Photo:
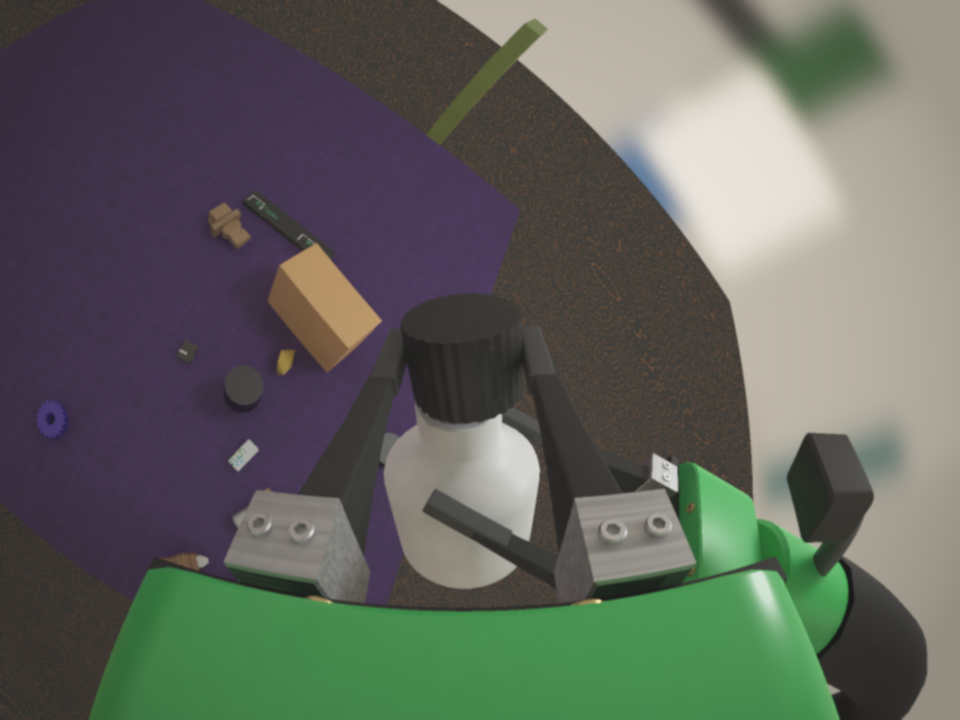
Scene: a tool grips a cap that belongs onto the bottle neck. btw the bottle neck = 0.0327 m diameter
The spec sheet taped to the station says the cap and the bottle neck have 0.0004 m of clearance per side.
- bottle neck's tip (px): (458, 402)
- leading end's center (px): (468, 388)
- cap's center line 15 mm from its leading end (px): (464, 352)
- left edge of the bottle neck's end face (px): (416, 403)
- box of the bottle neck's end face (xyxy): [417, 379, 500, 429]
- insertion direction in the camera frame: [0.00, 0.86, 0.51]
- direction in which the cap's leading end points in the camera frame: [0.07, 0.86, 0.51]
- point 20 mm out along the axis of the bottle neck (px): (456, 355)
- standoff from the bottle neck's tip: 7.6 mm
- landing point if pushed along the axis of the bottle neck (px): (468, 405)

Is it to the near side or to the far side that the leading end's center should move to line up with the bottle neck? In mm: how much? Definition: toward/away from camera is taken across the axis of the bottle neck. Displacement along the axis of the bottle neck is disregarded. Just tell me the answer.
far side, 2.5 mm

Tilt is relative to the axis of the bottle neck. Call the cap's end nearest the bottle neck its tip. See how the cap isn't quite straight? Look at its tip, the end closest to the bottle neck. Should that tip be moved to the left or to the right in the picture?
Left

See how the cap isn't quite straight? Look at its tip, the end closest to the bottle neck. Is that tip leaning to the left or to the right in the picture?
Right

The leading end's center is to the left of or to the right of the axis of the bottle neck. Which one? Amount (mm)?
right, 3.8 mm

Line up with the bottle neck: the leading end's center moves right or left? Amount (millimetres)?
left, 3.8 mm
